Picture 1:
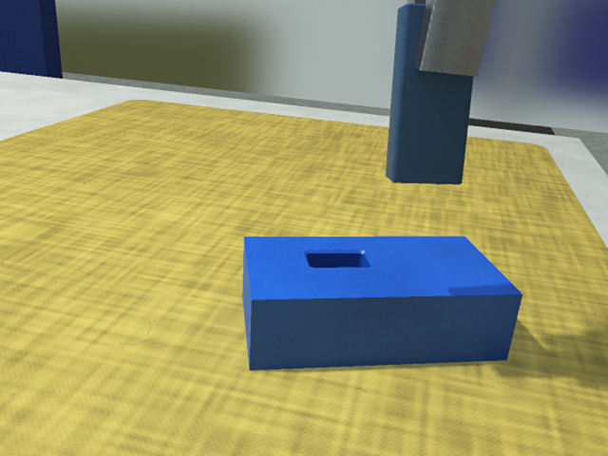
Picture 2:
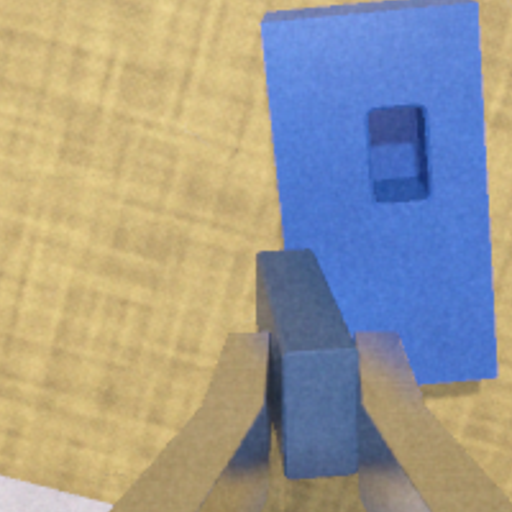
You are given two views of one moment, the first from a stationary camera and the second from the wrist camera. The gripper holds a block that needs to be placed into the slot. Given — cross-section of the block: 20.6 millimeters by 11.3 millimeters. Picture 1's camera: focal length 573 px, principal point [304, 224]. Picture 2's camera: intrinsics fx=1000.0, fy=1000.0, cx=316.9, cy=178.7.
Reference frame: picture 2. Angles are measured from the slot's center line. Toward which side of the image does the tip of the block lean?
Left

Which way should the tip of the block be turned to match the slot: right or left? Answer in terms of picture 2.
Right

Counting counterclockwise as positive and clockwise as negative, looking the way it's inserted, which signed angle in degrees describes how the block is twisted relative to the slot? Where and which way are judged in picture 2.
-5.3°

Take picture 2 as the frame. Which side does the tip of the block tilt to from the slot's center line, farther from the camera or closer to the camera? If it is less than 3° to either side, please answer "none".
none

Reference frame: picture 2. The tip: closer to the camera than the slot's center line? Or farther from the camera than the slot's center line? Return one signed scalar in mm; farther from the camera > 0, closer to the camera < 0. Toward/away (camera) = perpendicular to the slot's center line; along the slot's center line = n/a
16.6

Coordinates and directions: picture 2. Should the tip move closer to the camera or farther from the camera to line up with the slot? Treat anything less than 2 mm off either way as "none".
closer

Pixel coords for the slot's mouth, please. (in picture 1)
[338, 258]

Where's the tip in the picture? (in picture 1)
[422, 180]

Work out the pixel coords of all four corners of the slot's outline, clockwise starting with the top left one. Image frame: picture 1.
[305, 251], [363, 250], [372, 266], [311, 266]

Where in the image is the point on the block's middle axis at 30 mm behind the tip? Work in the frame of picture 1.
[432, 75]

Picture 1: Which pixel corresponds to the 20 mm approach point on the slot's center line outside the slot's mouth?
[343, 206]

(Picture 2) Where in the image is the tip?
[285, 300]

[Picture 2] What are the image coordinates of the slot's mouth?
[399, 156]

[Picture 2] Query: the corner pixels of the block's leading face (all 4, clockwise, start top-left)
[257, 252], [311, 250], [312, 346], [259, 349]

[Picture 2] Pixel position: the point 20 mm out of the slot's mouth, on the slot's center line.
[407, 179]

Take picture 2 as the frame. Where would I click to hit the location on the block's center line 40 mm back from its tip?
[313, 391]

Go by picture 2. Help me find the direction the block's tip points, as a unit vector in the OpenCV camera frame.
[-0.14, -0.24, 0.96]

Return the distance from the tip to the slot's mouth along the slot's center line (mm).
38.4 mm

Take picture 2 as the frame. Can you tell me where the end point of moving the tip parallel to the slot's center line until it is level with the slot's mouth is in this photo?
[290, 238]

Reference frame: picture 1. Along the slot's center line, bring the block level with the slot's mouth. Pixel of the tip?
[405, 294]

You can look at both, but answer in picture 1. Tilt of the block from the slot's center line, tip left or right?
right
